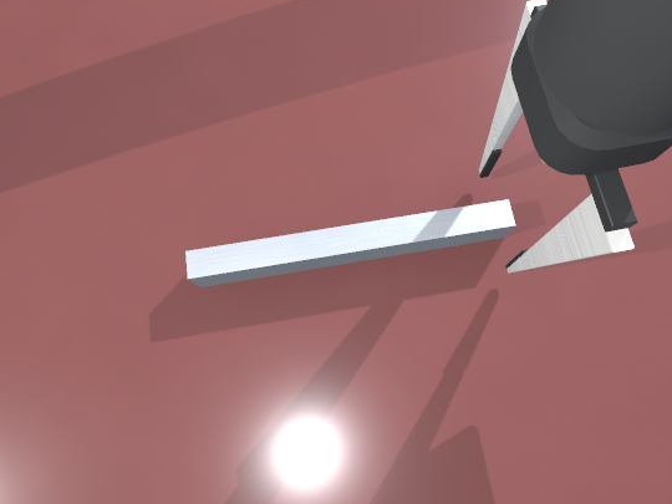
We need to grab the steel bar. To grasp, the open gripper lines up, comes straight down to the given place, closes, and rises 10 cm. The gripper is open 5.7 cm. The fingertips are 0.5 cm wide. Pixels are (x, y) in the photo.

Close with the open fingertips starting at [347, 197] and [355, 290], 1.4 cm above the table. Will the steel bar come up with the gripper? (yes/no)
yes
